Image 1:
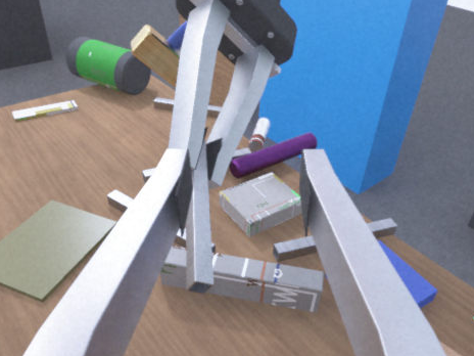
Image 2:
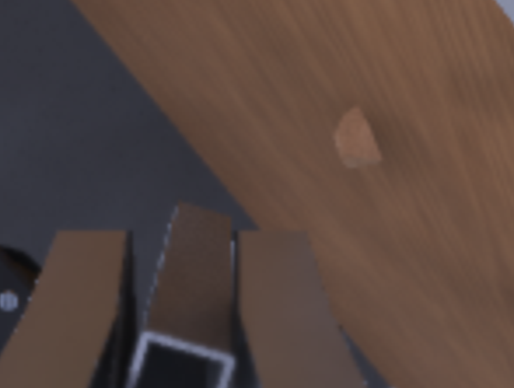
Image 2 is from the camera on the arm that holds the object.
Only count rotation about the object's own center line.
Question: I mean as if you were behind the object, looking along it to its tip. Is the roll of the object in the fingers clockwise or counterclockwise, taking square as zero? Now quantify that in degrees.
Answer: Clockwise, 17°
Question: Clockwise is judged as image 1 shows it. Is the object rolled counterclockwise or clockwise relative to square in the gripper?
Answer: Counterclockwise
